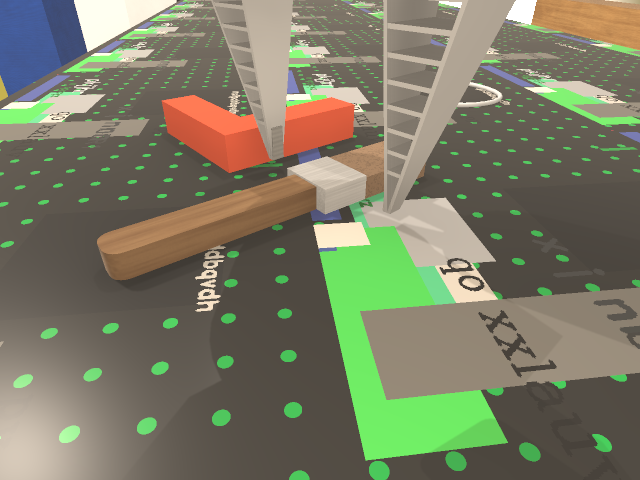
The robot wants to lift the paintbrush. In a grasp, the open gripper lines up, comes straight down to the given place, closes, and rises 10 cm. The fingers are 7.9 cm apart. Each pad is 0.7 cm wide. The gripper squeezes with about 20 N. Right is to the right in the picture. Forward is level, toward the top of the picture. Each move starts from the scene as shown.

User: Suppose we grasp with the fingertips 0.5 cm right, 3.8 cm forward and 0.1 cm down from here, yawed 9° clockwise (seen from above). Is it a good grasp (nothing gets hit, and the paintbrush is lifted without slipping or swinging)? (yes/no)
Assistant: no

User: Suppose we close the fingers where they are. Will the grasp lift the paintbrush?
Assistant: Yes.

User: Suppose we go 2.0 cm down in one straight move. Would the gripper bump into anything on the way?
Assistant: Yes

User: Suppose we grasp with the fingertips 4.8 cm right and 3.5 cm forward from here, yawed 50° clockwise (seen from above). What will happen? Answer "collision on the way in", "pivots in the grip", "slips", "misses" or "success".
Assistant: slips

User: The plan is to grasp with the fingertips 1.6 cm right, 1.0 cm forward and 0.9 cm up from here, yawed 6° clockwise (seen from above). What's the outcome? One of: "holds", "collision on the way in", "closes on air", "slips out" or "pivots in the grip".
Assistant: closes on air

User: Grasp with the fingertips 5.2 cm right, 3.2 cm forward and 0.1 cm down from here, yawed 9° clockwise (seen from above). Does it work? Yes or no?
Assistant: No

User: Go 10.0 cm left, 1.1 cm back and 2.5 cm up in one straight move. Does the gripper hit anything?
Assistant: Yes

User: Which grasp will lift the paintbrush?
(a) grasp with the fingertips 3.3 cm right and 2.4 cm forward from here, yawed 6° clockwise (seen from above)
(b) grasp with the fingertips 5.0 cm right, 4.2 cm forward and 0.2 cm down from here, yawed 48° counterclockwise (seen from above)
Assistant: (a)
